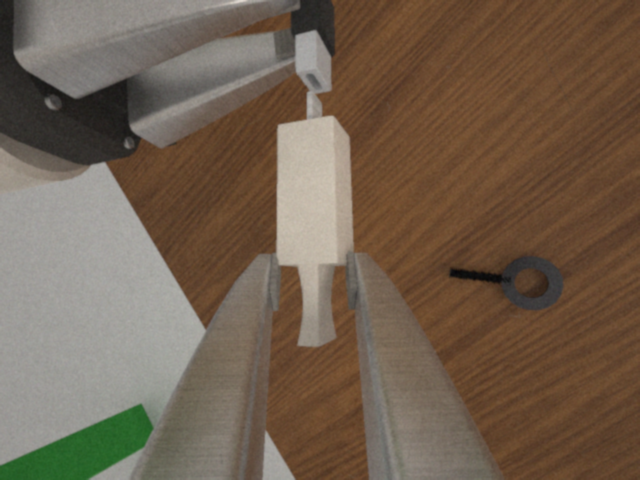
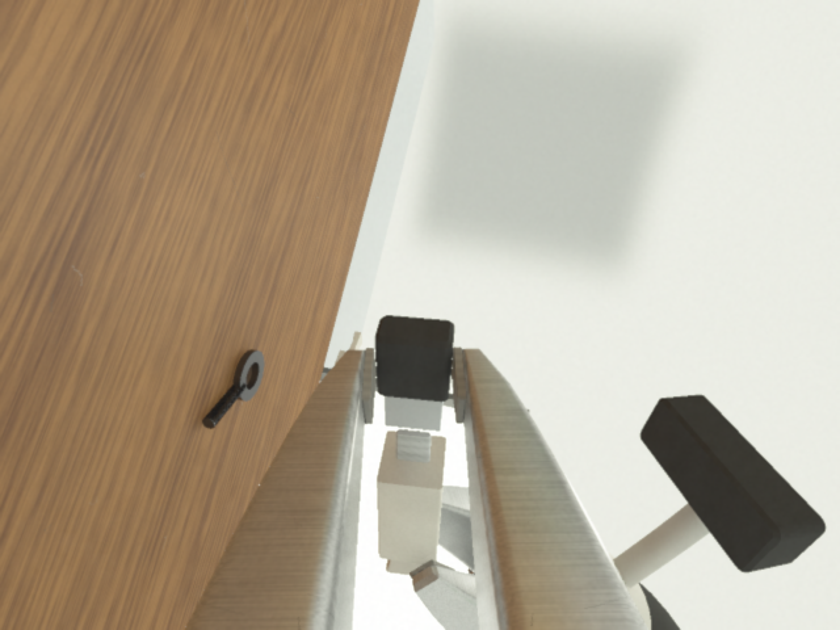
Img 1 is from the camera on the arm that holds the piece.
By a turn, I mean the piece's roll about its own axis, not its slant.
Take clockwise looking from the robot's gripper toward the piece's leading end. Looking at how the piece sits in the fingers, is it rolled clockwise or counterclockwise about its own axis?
Counterclockwise
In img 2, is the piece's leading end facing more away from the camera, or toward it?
Toward
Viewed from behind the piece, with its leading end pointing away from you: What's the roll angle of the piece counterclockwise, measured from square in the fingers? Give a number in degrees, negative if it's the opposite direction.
21.0
